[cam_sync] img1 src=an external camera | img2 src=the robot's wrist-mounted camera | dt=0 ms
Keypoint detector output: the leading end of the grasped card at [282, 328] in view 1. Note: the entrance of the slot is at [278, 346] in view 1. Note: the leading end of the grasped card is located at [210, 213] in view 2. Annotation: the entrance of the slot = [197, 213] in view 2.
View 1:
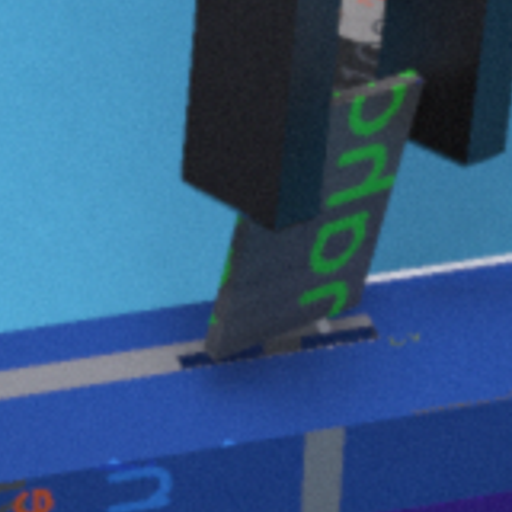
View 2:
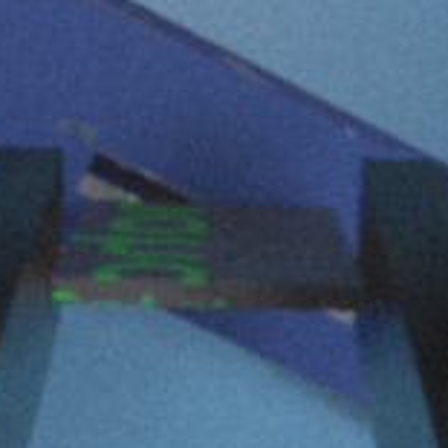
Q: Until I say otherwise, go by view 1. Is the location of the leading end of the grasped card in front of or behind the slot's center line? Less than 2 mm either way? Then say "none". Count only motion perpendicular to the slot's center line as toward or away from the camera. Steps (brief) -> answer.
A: View 1: leading end at [282, 328], slot at [278, 346]
View 2: leading end at [210, 213], slot at [197, 213]
Let g be the gap along the axis, d the offset away from view 1's camera, and s the offset to the right in view 1
s ≈ 0.4 mm
In view 1 it looks 2.1 mm out along the axis: 0.76 g + 0.65 d = 2.1
In view 2 it looks 1.1 mm across the axis (right is positive): -0.98 d - 0.18 s = 1.1
Solving: g = 3.8 mm, d = -1.2 mm
Final answer: none
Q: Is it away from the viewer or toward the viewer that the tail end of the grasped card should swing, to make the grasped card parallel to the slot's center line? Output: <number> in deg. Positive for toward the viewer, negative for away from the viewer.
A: 5
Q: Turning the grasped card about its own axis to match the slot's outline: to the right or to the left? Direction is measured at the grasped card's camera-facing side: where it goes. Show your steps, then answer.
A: Across its leading end, its midline runs from [276, 323] to [288, 333]
Matched to the slot, that would run from [279, 322] to [285, 334]
So it's rolled about 26° to the right
Final answer: Left
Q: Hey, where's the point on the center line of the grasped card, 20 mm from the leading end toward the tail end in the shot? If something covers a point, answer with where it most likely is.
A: [321, 185]
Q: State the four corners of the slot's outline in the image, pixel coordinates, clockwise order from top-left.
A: [176, 355], [373, 324], [380, 338], [181, 369]
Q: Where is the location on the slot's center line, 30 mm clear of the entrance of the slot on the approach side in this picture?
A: [287, 138]
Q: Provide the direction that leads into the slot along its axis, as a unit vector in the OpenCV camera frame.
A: [0.02, 0.88, 0.47]
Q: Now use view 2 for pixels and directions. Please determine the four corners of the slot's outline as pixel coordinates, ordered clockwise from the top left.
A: [96, 150], [306, 254], [295, 275], [84, 172]
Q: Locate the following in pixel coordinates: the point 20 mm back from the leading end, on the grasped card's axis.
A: [209, 258]
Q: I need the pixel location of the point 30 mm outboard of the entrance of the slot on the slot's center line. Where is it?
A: [262, 313]
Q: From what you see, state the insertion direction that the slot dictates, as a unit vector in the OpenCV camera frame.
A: [-0.19, -0.04, 0.98]
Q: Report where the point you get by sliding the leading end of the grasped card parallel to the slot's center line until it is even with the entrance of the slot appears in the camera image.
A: [203, 203]
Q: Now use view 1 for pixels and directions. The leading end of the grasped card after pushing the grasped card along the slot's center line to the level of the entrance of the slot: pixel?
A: [281, 353]
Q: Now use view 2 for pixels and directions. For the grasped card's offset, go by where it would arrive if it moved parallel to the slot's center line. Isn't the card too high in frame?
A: Yes
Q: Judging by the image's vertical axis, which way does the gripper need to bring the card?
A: Down
